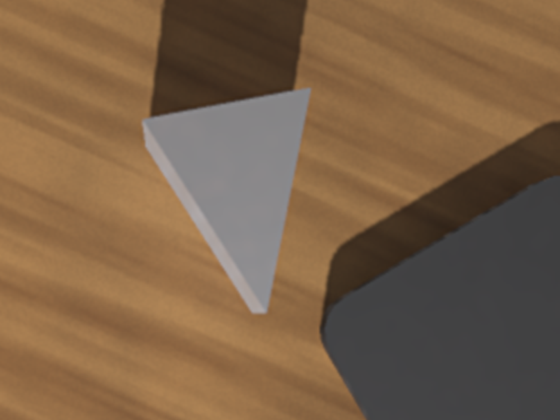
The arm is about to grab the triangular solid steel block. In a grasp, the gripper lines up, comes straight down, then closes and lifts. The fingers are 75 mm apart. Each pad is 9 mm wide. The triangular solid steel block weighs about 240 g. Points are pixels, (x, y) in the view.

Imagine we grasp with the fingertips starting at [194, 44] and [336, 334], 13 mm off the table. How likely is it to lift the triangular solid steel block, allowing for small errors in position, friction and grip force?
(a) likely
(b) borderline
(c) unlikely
b
